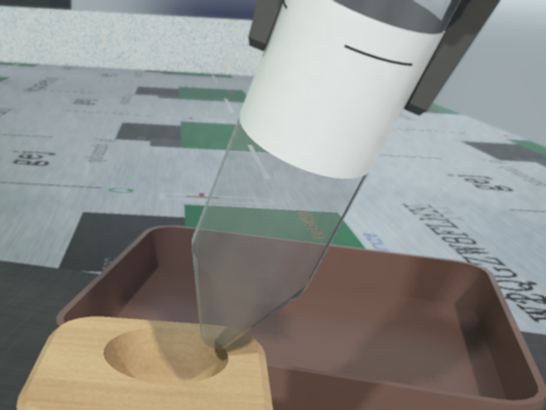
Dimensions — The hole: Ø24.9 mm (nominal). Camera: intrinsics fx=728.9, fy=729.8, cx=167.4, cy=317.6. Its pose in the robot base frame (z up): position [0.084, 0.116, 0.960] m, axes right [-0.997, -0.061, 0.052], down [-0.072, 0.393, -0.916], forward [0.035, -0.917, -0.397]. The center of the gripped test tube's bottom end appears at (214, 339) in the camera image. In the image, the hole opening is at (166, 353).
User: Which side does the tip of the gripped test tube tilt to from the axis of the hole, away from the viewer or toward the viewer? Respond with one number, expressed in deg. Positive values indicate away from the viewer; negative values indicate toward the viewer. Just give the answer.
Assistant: 16
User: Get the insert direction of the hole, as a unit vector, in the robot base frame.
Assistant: [0.00, 0.00, -1.00]
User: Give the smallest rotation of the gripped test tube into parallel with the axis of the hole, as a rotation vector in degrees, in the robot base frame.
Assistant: [15, 15, 0]
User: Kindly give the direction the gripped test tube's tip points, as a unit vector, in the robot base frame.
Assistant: [0.26, -0.26, -0.93]
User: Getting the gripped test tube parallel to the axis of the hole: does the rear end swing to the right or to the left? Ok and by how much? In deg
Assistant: left, 15°
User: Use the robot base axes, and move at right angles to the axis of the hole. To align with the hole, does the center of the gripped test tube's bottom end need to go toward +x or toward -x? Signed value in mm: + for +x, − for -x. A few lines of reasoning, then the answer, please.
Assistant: Move to the right ≈ -9.3 mm, along [-1.00, 0.00, 0.00]
Move away from the viewer ≈ 0.4 mm, along [0.00, -1.00, 0.00]
x: -9.3 × -1.0 + 0.4 × 0.0 = 9.3 mm
Final answer: 9.3
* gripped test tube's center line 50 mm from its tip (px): (320, 106)
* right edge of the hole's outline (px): (228, 358)
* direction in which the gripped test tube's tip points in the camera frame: [-0.29, 0.73, 0.62]
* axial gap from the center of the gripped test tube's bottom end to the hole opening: 4.1 mm
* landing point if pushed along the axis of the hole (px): (212, 357)
